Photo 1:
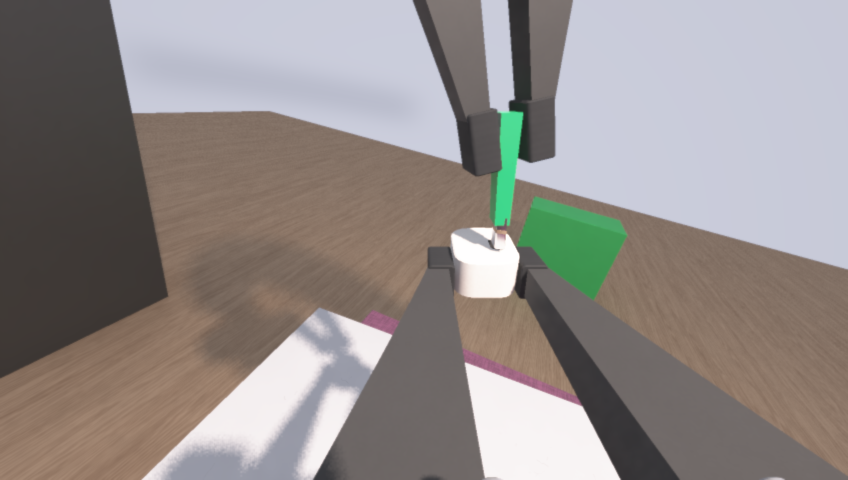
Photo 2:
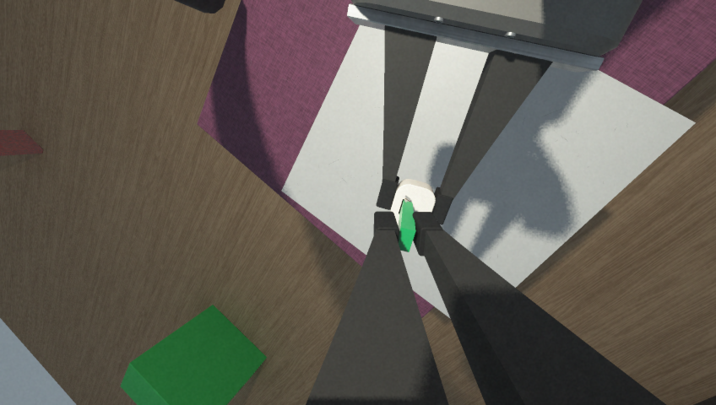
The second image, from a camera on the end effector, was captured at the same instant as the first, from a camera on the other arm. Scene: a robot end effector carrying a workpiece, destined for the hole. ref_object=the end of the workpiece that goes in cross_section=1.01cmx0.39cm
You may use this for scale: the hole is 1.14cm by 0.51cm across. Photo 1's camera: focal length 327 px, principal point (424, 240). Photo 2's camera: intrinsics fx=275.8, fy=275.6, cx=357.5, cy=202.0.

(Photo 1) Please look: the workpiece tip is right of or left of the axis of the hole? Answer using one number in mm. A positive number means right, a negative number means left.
1
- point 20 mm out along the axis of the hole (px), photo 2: (403, 218)
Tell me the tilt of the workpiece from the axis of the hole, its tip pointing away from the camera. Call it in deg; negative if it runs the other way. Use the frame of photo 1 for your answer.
-2
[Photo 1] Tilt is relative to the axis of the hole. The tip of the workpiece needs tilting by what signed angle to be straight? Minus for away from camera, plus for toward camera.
-2°
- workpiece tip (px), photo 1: (497, 245)
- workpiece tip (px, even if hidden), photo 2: (406, 202)
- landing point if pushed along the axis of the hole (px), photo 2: (406, 201)
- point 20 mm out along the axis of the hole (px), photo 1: (499, 199)
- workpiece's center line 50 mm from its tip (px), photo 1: (507, 115)
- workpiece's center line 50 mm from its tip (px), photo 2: (405, 239)
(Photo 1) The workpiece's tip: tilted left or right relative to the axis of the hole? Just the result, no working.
right
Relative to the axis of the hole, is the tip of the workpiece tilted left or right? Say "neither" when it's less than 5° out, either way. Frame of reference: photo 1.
neither
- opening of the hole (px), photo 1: (495, 244)
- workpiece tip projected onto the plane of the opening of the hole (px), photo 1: (496, 248)
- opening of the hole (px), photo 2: (404, 207)
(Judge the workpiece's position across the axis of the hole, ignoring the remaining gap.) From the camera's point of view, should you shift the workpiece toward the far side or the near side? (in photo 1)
The far side
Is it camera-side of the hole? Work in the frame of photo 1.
Yes.
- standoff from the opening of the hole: 2 mm
